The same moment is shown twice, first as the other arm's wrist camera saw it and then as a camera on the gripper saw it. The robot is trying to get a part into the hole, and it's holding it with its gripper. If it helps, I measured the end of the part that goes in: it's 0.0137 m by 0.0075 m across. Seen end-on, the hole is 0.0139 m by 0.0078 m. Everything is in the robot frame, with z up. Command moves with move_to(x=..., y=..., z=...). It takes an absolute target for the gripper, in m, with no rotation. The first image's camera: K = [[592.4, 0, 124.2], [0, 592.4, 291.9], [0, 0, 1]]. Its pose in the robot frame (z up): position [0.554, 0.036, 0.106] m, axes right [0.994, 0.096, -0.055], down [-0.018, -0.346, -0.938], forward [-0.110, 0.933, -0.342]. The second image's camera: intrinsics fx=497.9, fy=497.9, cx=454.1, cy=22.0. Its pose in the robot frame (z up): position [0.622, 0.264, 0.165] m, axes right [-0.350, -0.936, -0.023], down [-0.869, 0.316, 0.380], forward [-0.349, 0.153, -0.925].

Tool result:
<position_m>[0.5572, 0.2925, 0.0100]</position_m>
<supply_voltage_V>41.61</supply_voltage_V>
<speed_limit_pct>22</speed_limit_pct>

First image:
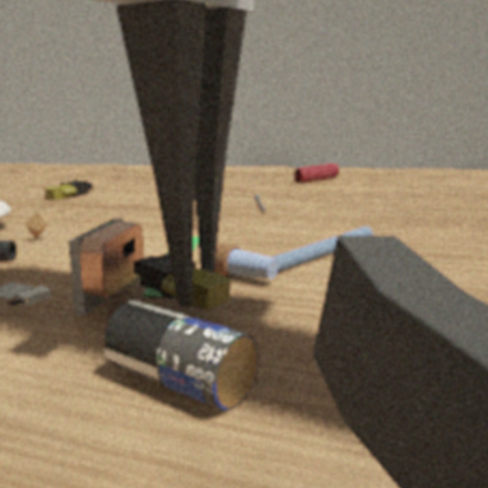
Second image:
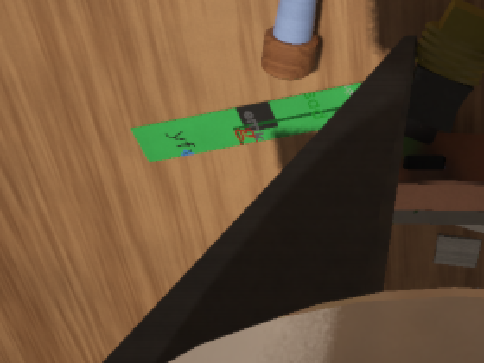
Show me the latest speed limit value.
22%
